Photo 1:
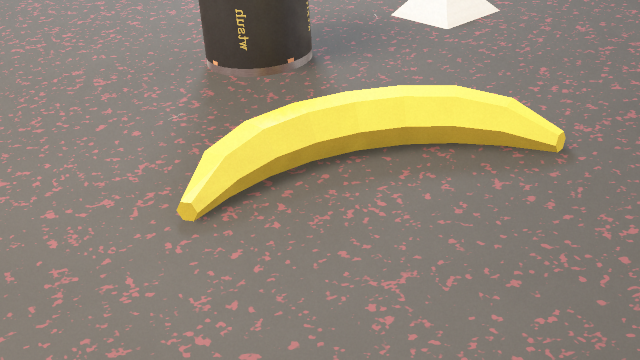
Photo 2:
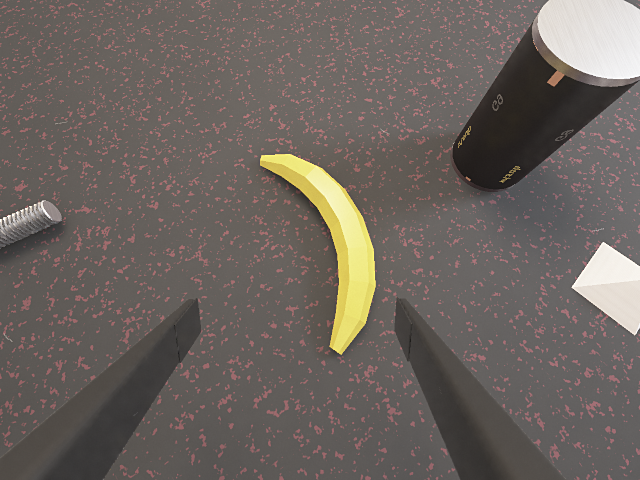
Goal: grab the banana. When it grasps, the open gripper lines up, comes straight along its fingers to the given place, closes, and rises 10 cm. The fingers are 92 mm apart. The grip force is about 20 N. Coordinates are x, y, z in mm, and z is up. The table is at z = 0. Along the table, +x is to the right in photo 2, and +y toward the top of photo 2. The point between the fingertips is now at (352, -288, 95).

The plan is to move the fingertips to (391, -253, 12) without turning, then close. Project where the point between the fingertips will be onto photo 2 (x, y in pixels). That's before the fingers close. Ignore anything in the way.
(357, 278)

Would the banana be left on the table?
No.

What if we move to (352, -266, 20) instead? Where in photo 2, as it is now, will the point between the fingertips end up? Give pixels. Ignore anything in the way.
(305, 294)

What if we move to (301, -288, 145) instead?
(129, 297)
